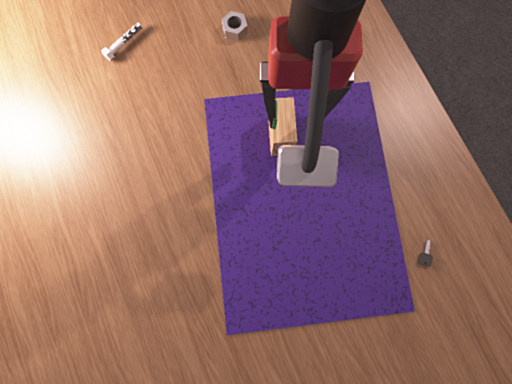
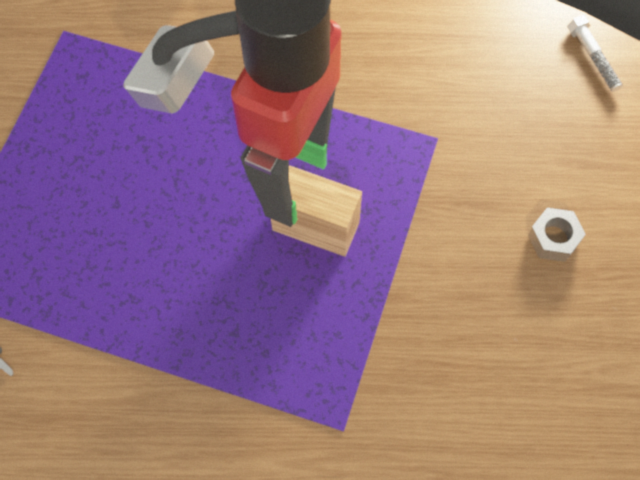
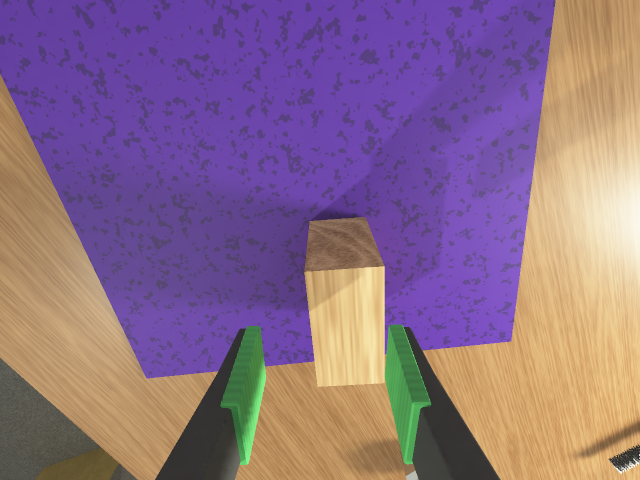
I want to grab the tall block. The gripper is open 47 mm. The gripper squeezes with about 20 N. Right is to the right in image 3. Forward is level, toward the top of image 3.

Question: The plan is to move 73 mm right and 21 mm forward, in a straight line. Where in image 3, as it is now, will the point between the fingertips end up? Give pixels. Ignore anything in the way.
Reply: (530, 306)

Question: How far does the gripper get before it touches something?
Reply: All the way

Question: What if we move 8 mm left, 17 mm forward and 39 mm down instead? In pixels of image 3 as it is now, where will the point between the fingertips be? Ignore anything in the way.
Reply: (308, 264)

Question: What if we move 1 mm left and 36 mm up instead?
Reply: (321, 444)

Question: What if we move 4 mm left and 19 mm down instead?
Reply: (315, 321)

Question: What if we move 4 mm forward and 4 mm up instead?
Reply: (324, 352)

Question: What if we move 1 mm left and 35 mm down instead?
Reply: (321, 299)

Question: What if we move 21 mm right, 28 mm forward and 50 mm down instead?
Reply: (367, 234)

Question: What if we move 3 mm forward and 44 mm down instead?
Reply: (324, 285)
